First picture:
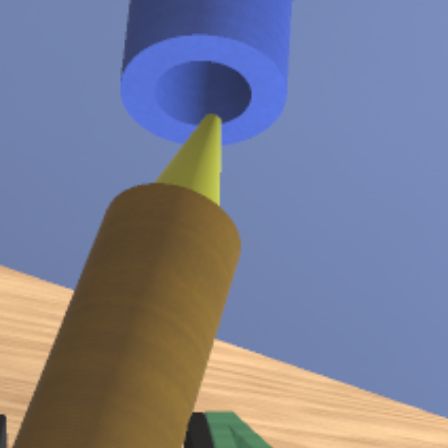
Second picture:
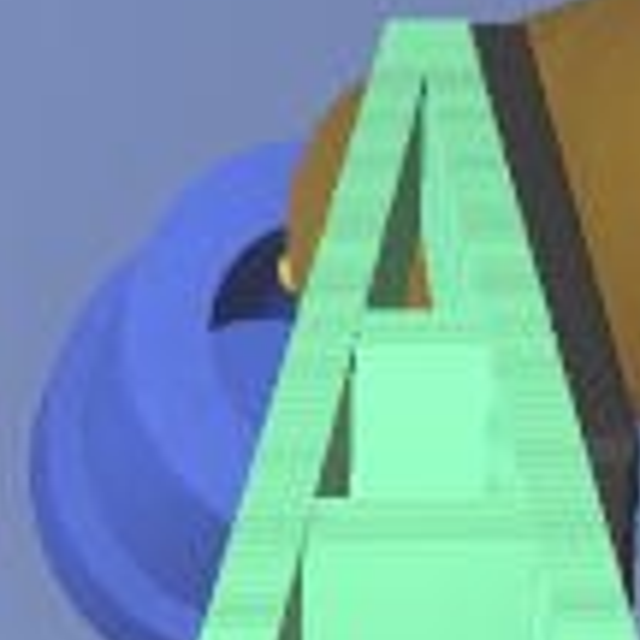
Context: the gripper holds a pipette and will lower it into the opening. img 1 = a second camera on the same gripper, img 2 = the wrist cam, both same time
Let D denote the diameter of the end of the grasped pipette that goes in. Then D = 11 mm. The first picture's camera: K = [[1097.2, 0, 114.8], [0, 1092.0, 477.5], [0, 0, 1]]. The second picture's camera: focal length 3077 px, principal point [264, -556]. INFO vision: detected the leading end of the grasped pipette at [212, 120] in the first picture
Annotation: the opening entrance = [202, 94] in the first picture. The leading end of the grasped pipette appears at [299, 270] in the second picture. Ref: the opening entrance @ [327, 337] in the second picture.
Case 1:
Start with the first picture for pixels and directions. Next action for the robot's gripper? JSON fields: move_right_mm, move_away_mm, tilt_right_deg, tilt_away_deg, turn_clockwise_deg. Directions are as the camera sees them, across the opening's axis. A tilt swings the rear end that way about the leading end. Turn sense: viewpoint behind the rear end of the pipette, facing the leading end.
{"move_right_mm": -1.5, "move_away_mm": -3.0, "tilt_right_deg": 10, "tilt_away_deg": 12, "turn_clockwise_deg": 0}

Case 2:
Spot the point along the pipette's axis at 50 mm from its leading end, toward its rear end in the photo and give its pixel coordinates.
[103, 434]

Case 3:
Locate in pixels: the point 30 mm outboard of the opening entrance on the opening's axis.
[184, 305]

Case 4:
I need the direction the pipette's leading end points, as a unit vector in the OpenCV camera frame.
[0.27, -0.82, 0.50]

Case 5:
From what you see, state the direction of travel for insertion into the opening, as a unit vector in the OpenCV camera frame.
[0.10, -0.94, 0.34]

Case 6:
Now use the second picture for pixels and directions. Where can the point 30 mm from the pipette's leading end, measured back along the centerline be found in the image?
[543, 221]

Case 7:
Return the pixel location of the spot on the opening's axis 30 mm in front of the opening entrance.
[447, 158]

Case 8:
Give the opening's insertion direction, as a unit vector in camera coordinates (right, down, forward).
[-0.15, 0.50, 0.85]

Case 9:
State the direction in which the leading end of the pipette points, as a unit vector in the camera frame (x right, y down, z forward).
[-0.33, 0.31, 0.89]

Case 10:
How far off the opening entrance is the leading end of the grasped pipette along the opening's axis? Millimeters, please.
1.5 mm

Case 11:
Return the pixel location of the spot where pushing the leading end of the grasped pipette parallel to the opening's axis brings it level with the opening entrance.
[294, 278]

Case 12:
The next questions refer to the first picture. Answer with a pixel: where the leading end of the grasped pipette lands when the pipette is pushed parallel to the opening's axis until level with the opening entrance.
[213, 111]
